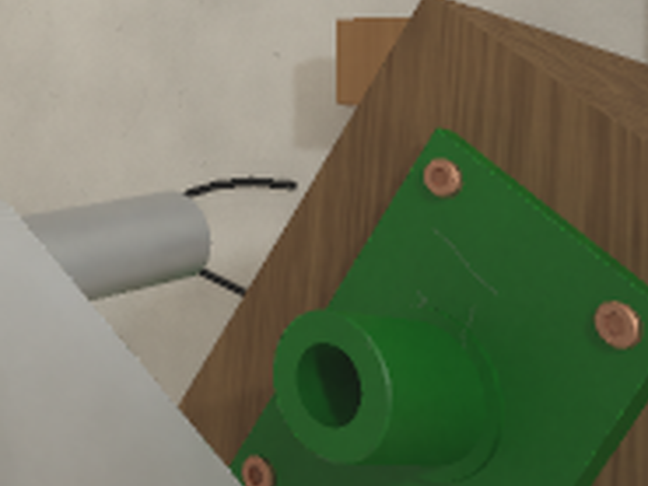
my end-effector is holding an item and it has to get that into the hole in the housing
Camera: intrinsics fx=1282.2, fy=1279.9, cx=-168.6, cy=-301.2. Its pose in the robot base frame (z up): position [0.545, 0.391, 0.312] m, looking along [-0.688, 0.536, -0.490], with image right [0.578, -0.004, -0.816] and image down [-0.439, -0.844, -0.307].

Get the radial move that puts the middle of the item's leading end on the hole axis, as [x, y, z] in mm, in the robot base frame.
[-14.5, -13.6, 0.0]
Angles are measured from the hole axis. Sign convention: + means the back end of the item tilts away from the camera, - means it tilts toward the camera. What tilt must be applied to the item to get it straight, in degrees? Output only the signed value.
+4
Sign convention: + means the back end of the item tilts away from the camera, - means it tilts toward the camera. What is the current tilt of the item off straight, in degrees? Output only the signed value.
-4
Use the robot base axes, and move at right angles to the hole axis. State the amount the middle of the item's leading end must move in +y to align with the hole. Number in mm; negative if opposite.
-13.6
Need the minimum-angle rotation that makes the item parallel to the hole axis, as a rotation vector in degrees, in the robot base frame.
[-12, -1, 0]
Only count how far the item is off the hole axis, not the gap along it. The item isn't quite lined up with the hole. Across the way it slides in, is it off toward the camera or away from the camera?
toward
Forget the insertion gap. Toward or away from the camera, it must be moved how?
Away from the camera
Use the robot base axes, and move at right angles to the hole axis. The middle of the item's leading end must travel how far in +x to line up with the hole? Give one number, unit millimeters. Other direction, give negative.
-14.5
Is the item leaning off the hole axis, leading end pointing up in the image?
Yes
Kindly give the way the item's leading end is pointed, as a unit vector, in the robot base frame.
[-0.02, 0.22, -0.98]
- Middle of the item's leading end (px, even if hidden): (181, 232)
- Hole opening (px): (328, 384)
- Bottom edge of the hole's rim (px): (330, 427)
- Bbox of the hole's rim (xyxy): [296, 342, 361, 427]
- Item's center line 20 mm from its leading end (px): (70, 255)
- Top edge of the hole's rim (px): (326, 342)
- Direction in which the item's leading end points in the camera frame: [0.78, 0.13, 0.61]
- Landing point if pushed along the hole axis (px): (396, 265)
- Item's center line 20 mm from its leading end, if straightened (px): (60, 214)
